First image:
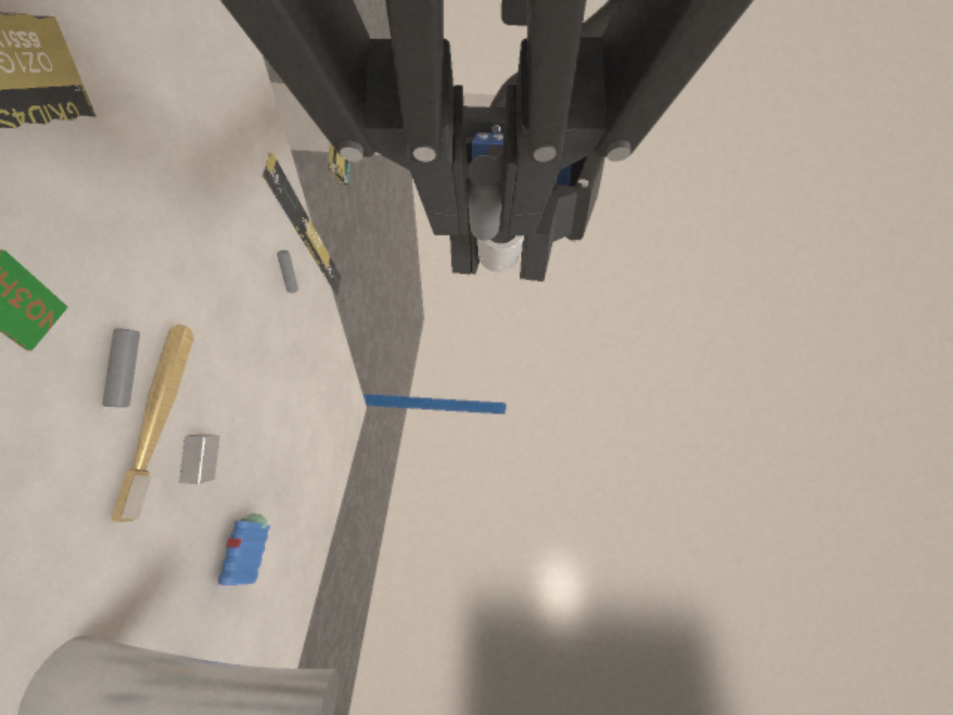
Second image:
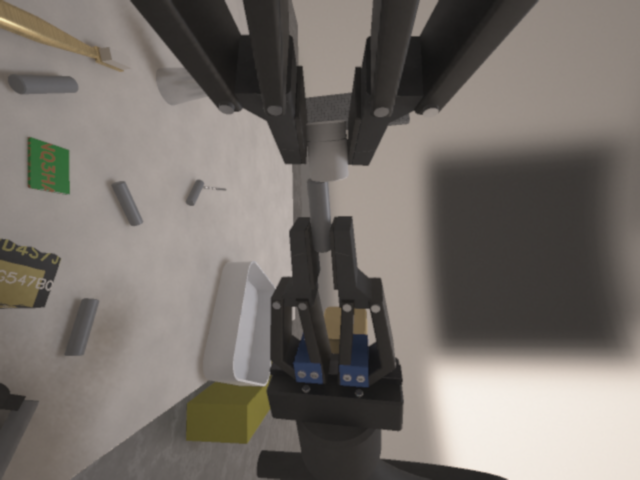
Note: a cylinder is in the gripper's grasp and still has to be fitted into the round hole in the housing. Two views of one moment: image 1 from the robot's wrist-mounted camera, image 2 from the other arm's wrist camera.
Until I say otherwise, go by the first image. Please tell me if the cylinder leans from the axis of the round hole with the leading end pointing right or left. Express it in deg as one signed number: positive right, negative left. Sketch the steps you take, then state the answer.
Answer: Leading end at (484, 227)
30 mm back along its center line: (484, 186)
If it were straight, that would be at (484, 181)
The difference has a component of 0.4 px left
At about 3.35 px/mm, that's 0.4 / 3.35 = 0.1 mm
Its tail end leans asin(0.1 / 30) = 0° that way
Final answer: 0
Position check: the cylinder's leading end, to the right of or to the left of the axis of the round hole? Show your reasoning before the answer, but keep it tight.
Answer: Leading end at (484, 227), round hole at (501, 227)
Gap along the axis ≈ 0.8 mm
Pushed straight in, it lands at (484, 228)
Its miss has a component of 16.3 px left
Scale that way ≈ 2.7 px/mm
Offset = 16.3 / 2.7 = 6.0 mm
Final answer: Left
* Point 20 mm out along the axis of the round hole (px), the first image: (503, 199)
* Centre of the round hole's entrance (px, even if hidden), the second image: (329, 177)
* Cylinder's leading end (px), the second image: (317, 179)
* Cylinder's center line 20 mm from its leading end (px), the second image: (320, 217)
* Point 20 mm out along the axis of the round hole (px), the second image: (332, 216)
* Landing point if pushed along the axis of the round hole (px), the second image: (316, 177)
